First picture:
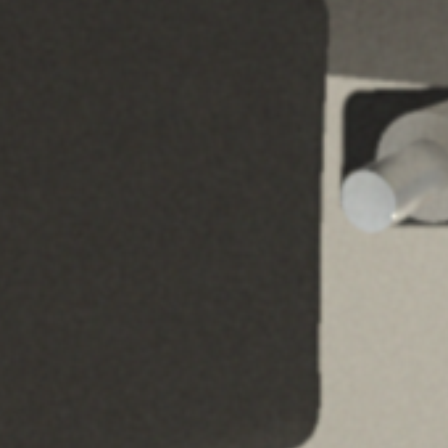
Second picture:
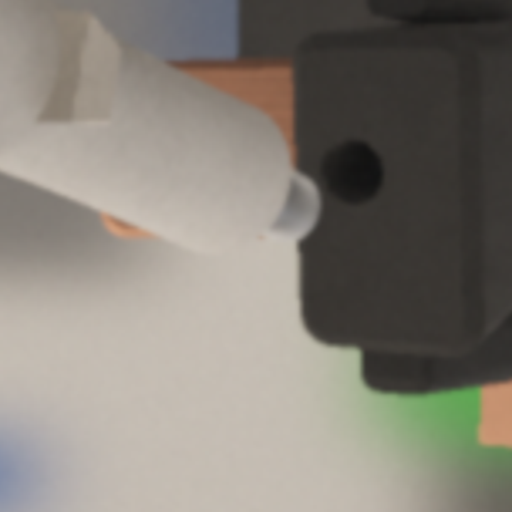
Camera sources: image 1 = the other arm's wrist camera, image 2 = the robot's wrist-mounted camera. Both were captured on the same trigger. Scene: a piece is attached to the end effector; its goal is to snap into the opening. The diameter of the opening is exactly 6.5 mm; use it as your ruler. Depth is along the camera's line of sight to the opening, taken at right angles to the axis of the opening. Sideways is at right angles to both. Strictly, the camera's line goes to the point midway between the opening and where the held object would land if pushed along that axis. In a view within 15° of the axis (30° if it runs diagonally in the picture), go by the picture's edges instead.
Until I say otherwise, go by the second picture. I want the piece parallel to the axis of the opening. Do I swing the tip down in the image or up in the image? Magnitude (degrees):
18° up
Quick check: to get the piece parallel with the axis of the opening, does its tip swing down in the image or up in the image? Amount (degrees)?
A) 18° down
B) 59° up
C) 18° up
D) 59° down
C
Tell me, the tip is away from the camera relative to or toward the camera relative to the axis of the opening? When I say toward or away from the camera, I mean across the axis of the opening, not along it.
toward
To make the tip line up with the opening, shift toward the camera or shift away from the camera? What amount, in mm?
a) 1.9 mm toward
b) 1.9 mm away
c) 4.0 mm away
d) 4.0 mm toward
b
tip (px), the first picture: [368, 201]
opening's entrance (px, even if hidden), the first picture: [255, 179]
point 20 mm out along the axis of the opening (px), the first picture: [387, 200]
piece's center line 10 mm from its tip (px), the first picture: [414, 174]
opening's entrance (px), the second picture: [352, 171]
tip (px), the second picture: [287, 207]
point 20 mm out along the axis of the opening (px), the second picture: [265, 204]
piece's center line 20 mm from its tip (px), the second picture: [173, 155]
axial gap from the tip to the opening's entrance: 20.0 mm
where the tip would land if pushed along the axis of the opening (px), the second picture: [371, 173]
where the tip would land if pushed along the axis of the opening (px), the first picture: [233, 181]
